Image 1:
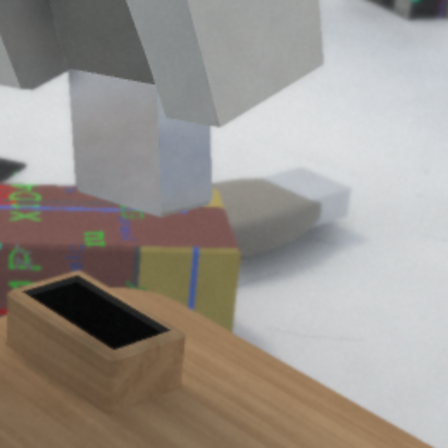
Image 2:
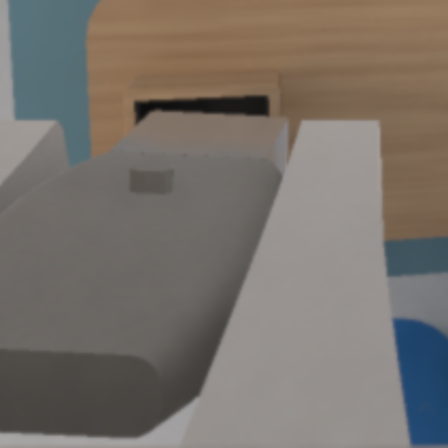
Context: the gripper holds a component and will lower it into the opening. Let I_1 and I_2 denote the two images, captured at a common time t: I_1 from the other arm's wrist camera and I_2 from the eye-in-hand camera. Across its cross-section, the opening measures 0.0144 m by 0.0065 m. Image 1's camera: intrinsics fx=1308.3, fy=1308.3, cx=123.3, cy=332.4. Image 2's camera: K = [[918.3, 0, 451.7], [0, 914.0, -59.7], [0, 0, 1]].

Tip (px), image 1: (142, 198)
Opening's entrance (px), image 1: (94, 310)
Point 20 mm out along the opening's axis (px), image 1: (104, 125)
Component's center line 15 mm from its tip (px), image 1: (134, 43)
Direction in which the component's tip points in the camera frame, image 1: [0.05, 0.93, 0.36]
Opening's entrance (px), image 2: (203, 128)
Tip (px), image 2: (221, 141)
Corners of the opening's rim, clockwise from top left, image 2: (138, 104), (264, 98), (266, 151), (140, 158)
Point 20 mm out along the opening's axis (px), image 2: (181, 192)
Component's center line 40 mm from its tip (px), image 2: (56, 363)
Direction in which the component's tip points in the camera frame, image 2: [0.00, -0.12, 0.99]
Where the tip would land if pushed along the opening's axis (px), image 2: (230, 105)
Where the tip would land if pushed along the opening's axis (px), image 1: (134, 316)
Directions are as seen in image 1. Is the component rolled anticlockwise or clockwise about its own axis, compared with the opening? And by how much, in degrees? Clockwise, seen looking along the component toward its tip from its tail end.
Clockwise, 3.0 deg
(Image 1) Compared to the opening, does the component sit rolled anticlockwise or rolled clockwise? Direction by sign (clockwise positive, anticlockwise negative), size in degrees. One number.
+3.0
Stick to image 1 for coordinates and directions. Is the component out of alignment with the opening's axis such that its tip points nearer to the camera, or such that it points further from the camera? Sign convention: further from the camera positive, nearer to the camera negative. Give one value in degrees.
-6.7
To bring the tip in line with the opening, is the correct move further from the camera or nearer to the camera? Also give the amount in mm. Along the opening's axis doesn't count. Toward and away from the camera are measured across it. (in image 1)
Further, 0.7 mm
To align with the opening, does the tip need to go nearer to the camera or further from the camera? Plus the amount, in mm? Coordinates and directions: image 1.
Further, 0.7 mm
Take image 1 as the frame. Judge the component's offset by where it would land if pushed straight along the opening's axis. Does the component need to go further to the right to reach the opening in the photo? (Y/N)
N
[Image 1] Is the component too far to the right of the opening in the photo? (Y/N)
Y
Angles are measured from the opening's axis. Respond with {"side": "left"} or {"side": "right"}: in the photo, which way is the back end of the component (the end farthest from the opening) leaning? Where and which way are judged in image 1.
{"side": "left"}
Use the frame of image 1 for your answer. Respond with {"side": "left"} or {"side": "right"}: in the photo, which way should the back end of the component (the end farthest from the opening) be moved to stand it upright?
{"side": "right"}
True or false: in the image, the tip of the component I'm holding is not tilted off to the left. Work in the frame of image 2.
True
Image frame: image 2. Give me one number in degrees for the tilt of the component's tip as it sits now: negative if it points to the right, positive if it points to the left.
-8.7°
